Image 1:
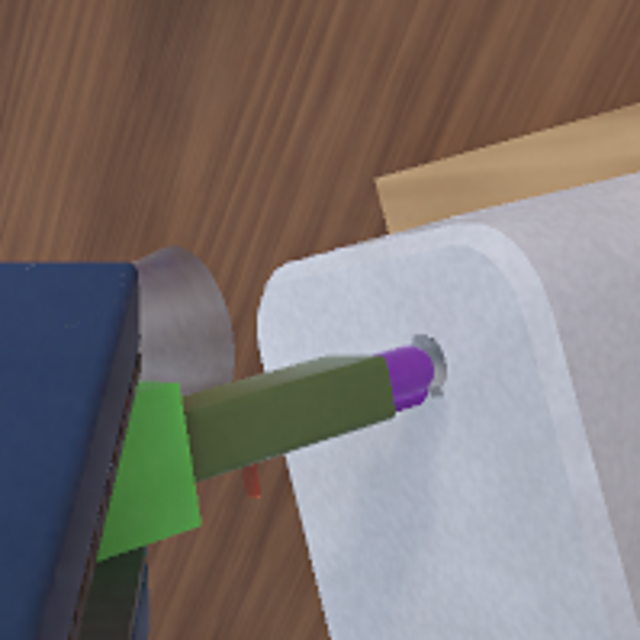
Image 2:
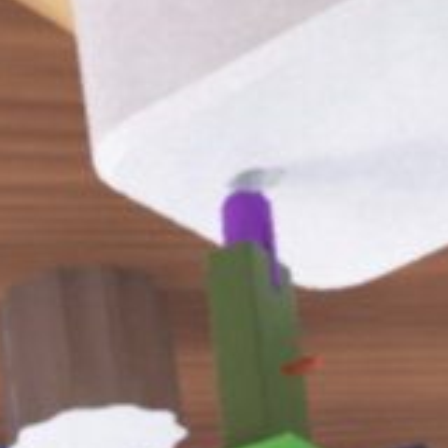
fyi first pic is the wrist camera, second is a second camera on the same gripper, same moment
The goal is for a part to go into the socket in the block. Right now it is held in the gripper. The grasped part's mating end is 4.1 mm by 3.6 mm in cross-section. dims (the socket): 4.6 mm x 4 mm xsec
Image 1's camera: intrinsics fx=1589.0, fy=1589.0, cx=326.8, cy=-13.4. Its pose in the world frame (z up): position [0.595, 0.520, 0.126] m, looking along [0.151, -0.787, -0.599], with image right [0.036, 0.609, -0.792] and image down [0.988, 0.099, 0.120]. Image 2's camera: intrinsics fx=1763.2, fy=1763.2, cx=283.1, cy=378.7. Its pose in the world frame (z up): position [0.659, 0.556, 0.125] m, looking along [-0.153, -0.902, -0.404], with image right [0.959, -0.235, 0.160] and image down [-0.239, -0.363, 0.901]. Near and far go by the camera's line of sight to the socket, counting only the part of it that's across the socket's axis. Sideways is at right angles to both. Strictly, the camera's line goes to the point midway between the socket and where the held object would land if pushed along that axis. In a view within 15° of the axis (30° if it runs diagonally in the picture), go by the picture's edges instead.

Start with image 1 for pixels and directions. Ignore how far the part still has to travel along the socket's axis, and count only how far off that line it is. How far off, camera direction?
2.4 mm too close to the camera.

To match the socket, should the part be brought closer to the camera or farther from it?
Farther

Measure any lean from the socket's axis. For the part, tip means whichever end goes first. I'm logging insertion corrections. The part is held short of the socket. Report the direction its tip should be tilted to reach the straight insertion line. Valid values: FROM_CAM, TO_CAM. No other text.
TO_CAM

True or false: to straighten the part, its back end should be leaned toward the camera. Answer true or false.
false
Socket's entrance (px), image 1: [427, 362]
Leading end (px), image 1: [421, 367]
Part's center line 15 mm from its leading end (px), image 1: [249, 419]
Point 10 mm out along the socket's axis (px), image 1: [317, 400]
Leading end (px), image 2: [241, 199]
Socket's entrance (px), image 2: [254, 182]
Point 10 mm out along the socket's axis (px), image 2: [274, 293]
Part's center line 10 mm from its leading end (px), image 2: [253, 313]
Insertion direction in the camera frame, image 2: [-0.16, -0.90, 0.40]
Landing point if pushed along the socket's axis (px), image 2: [236, 172]
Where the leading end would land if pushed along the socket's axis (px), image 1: [447, 358]

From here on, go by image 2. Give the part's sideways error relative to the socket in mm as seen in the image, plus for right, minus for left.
-1.3 mm

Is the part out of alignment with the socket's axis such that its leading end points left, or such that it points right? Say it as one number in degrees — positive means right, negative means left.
3

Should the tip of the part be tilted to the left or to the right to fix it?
The tip should be tilted to the left.

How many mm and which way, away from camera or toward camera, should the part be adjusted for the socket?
2.0 mm away from the camera.

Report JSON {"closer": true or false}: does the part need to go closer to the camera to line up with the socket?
{"closer": false}
